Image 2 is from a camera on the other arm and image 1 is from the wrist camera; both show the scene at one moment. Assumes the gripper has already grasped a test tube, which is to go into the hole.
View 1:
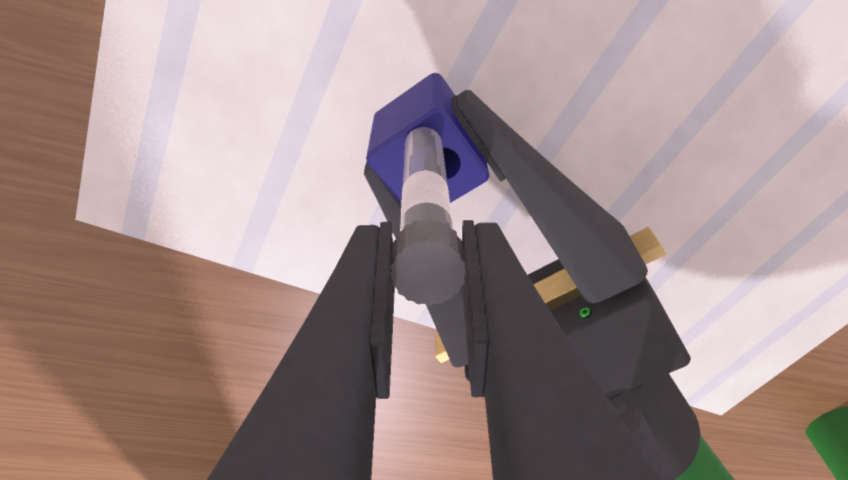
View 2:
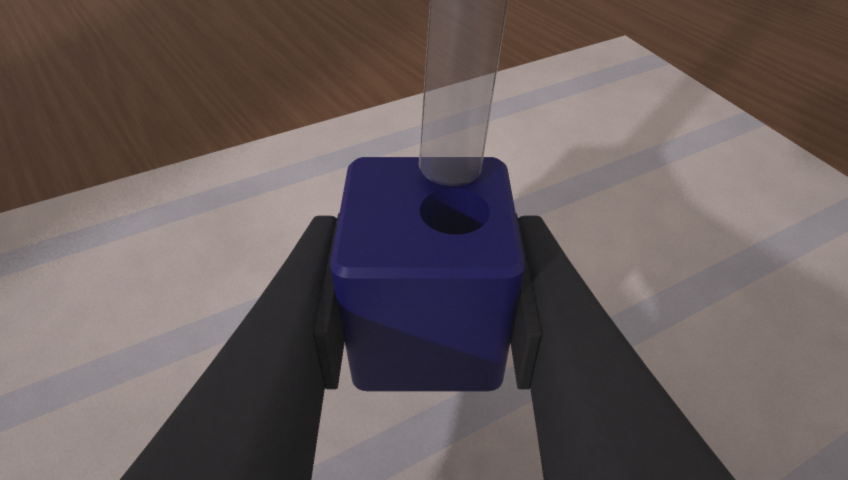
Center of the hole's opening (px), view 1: x=442, y=164
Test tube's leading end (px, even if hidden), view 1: x=423, y=144
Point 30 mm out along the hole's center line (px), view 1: x=445, y=208
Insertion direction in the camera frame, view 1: [-0.01, -0.58, 0.82]
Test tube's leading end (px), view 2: x=449, y=170
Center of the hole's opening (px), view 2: x=454, y=210
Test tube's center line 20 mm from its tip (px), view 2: x=460, y=74
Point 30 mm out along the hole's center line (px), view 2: x=461, y=58
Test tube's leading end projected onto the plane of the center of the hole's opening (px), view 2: x=449, y=175
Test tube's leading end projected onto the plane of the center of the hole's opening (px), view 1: x=423, y=142
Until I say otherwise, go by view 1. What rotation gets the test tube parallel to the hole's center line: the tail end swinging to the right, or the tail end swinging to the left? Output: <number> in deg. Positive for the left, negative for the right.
1
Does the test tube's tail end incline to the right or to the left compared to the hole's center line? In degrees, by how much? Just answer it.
1 degree right
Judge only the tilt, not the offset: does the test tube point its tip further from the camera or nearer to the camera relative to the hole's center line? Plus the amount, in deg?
6 degrees further
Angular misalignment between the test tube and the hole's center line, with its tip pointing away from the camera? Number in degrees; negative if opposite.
6
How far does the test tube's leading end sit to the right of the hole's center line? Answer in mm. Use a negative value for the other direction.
-6
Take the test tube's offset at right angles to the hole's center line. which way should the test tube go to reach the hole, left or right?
right
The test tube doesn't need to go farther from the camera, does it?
Yes, it does.
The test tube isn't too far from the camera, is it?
No, it isn't.
